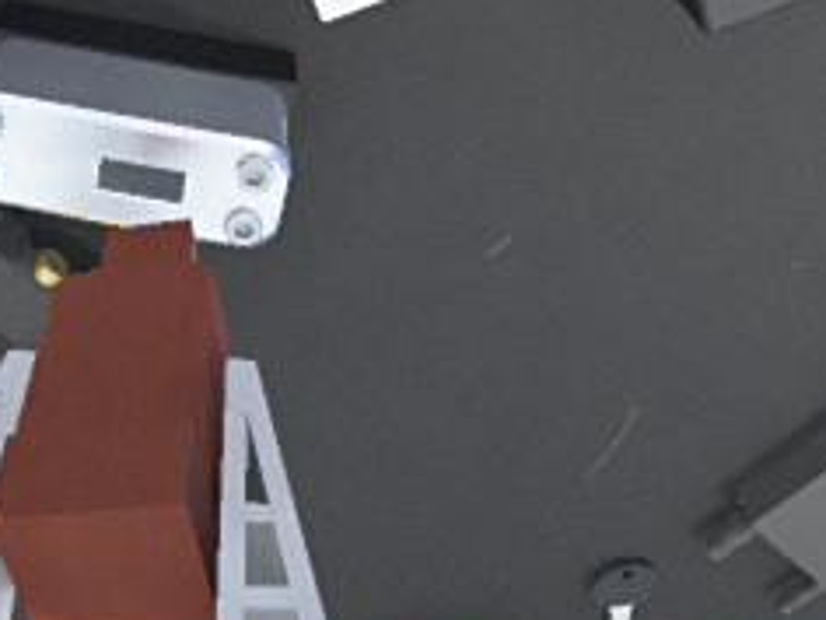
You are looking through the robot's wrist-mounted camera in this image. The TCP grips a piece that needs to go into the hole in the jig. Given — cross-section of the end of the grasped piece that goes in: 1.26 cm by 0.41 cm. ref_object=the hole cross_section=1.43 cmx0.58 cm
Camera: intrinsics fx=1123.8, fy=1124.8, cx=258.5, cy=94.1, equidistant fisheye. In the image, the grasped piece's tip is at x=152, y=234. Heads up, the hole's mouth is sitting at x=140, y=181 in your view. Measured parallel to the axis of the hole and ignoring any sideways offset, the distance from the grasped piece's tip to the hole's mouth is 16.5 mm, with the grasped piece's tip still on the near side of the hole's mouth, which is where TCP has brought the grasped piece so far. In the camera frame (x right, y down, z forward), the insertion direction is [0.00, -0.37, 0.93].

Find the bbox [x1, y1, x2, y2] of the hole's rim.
[94, 157, 187, 205]
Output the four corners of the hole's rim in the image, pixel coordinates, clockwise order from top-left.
x=99, y=157, x=187, y=173, x=181, y=205, x=94, y=189
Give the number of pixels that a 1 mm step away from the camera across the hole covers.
5.5
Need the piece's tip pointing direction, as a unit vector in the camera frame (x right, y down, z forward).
[-0.01, -0.41, 0.91]
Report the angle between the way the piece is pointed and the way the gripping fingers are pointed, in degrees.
4°
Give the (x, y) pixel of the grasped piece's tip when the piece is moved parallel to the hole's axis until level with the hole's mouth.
x=161, y=185
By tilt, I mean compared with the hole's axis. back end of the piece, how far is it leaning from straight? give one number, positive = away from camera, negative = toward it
+3°
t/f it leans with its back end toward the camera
false
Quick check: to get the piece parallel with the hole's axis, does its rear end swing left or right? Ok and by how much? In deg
left, 1°
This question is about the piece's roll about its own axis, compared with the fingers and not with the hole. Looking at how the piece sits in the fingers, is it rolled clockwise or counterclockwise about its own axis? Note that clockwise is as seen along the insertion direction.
counterclockwise
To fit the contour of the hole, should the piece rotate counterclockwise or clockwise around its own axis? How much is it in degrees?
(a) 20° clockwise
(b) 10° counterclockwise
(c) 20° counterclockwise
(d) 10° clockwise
a
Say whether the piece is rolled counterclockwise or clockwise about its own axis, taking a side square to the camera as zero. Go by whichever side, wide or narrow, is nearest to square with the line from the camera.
counterclockwise
